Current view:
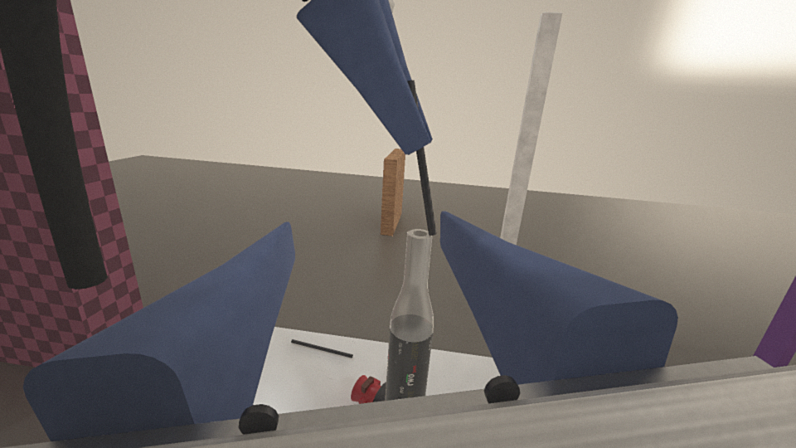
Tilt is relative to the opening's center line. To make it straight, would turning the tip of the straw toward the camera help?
No
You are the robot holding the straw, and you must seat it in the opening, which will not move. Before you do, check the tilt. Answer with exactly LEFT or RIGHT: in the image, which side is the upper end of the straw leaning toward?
LEFT
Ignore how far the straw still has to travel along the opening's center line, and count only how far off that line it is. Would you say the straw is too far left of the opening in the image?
No
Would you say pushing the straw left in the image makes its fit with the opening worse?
No
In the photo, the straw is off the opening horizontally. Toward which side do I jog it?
The left side
